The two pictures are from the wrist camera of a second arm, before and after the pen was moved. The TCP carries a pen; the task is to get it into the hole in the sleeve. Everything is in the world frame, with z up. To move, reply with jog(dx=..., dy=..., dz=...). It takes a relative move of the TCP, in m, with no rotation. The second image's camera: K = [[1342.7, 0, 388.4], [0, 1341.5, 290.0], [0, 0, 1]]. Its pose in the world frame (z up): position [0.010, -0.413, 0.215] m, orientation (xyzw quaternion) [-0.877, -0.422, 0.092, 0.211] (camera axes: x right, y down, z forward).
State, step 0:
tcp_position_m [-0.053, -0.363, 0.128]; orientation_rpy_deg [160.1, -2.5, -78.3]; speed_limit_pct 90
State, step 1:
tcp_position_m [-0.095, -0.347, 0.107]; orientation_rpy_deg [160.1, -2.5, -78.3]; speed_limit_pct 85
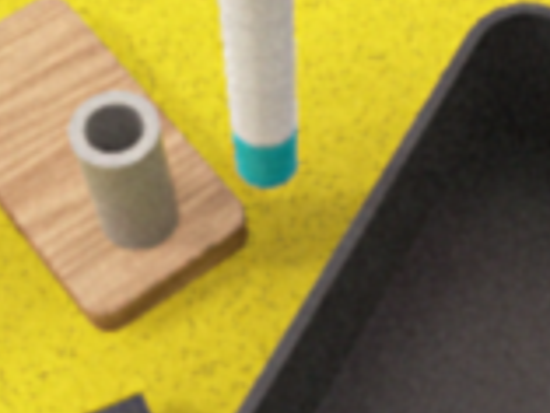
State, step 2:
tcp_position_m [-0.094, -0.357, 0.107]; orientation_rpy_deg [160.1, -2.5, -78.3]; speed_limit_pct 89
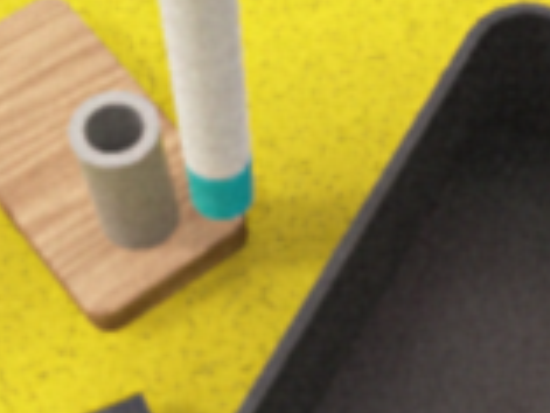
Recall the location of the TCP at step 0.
[-0.053, -0.363, 0.128]

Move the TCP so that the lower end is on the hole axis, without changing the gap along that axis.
jog(dx=-0.029, dy=-0.004, dz=0.000)
